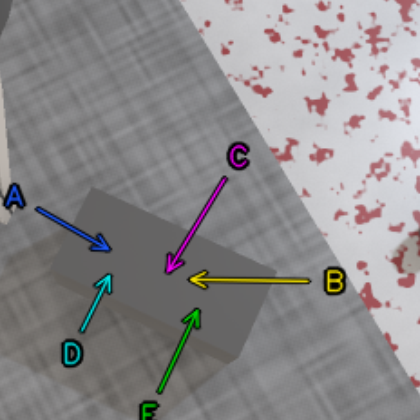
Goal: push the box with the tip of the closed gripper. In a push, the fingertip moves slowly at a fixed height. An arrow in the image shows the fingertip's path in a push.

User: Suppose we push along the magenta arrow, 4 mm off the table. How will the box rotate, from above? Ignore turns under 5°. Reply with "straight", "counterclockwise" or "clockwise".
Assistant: straight
